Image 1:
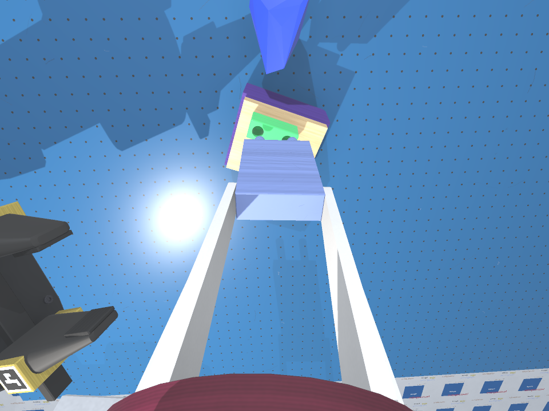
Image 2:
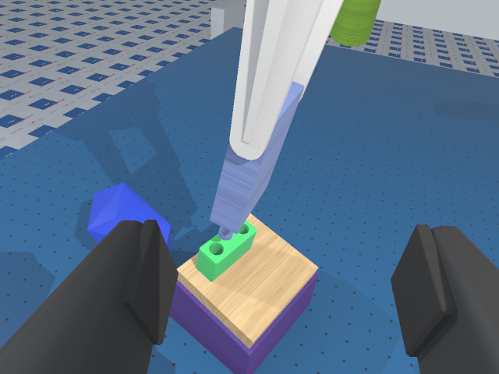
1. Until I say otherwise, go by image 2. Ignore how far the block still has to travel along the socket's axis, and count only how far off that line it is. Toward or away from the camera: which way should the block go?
Toward the camera
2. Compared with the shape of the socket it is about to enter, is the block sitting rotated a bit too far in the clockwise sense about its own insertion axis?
No
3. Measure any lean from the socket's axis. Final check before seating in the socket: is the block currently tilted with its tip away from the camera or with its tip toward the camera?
It is tilted with its tip 2° toward the camera.
